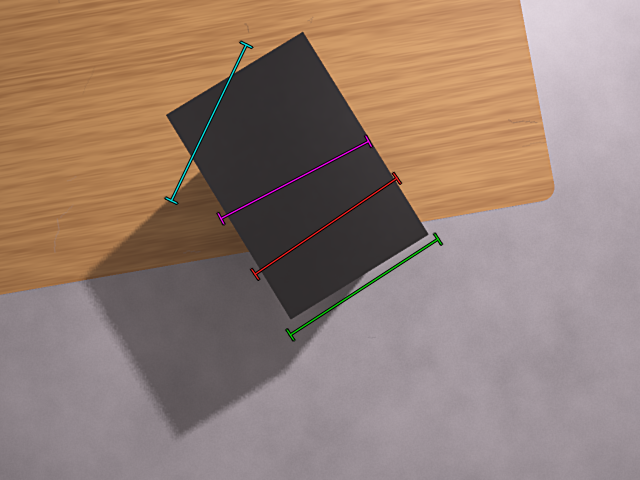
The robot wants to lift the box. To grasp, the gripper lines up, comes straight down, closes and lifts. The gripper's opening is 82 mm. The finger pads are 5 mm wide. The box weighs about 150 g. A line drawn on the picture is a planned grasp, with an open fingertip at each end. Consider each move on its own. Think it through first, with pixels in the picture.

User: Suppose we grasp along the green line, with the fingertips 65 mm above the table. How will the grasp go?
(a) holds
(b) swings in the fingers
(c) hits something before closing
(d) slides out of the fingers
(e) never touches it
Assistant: Open fingertips: (290, 334) and (437, 239)
Way in: clear.
Between the pads: nothing. They close 3 mm to the side of it.
Answer: e

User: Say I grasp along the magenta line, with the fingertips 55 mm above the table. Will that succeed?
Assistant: Open fingertips: (220, 218) and (368, 141)
Way in: clear.
The fingers overlap it by 29 mm from their tips.
Width at the pads: 68 mm
Once gripped, the pads press on it head-on.
Weight: about 150 g
Center of mass: (301, 188), 4 mm horizontally from the middle of where it's gripped
The pads can hold that.
Answer: Yes.

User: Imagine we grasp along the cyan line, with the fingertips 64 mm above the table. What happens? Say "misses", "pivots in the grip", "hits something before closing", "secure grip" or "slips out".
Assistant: Open fingertips: (171, 200) and (246, 44)
Way in: clear.
The fingers overlap it by 20 mm from their tips.
They meet a corner or a slope.
That's too steep for friction to hold.
Answer: slips out
